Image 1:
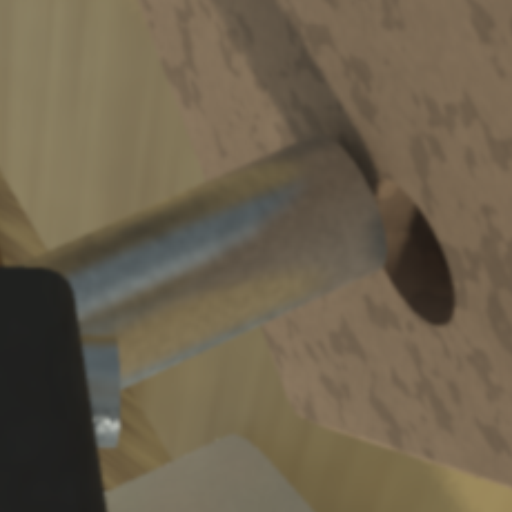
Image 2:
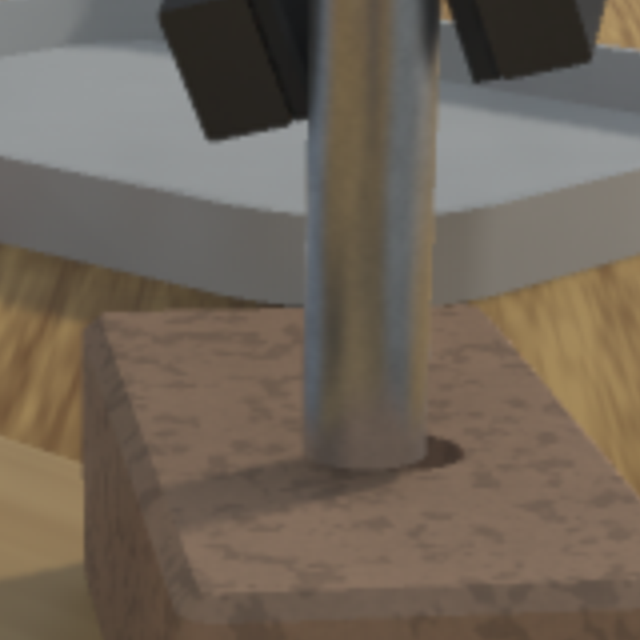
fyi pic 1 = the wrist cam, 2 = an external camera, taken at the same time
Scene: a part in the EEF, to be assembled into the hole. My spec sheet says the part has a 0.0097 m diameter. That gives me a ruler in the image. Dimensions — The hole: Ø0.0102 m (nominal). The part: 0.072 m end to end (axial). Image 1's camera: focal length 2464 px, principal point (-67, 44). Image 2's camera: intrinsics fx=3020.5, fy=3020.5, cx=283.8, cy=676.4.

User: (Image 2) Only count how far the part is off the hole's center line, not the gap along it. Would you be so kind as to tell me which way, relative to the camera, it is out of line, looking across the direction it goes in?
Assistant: Toward the camera
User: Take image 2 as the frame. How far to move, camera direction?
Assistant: 4.5 mm away from the camera.
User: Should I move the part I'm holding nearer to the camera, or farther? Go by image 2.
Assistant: I should move it farther.
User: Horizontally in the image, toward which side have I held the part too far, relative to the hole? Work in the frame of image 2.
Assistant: The left.
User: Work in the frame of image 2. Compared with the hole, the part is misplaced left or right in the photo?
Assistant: Left
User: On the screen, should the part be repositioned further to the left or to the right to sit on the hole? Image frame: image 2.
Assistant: It should be repositioned further to the right.
